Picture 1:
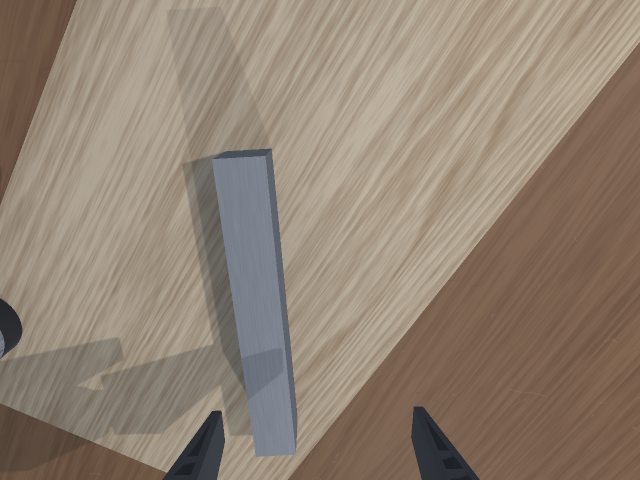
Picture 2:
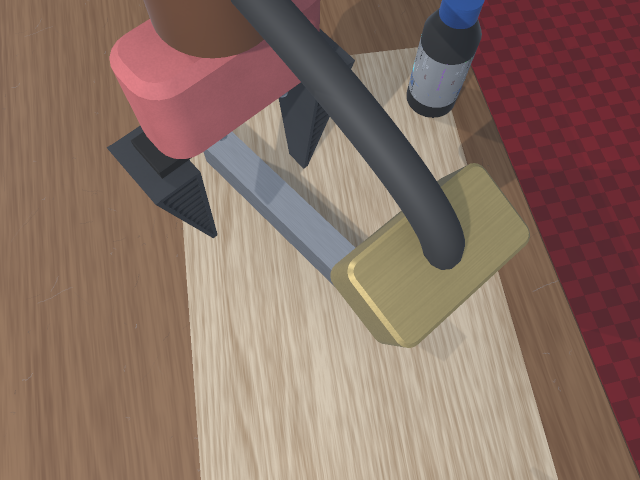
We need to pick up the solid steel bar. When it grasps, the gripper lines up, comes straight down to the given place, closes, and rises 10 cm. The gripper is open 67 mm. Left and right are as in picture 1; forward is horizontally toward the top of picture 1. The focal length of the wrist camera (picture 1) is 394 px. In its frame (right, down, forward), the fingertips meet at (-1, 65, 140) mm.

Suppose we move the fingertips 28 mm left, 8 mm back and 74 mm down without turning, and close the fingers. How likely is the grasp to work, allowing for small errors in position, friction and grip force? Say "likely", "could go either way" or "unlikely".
could go either way

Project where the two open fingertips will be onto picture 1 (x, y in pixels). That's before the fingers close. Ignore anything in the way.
(200, 331) and (325, 328)

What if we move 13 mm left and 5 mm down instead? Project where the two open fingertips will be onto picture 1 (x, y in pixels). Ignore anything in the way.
(189, 416) and (373, 412)

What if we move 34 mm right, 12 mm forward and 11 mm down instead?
(320, 376) and (499, 373)
